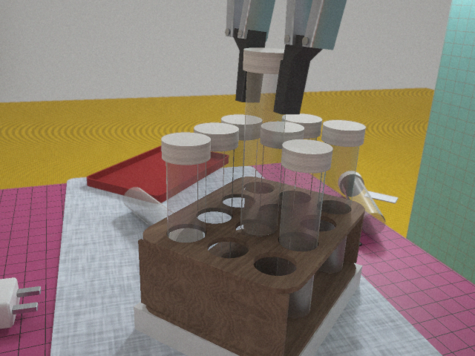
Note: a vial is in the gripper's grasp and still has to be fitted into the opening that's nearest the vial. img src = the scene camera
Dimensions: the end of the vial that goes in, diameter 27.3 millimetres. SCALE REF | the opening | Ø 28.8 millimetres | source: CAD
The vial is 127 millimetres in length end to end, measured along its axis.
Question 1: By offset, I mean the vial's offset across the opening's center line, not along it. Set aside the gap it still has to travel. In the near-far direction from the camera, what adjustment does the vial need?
Move it farther from the camera.

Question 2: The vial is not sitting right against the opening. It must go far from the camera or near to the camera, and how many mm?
Far from the camera, by 3.7 mm.

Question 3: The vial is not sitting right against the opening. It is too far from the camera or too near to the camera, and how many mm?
Too near to the camera, by 3.7 mm.

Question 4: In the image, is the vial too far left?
No

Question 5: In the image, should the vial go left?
Yes
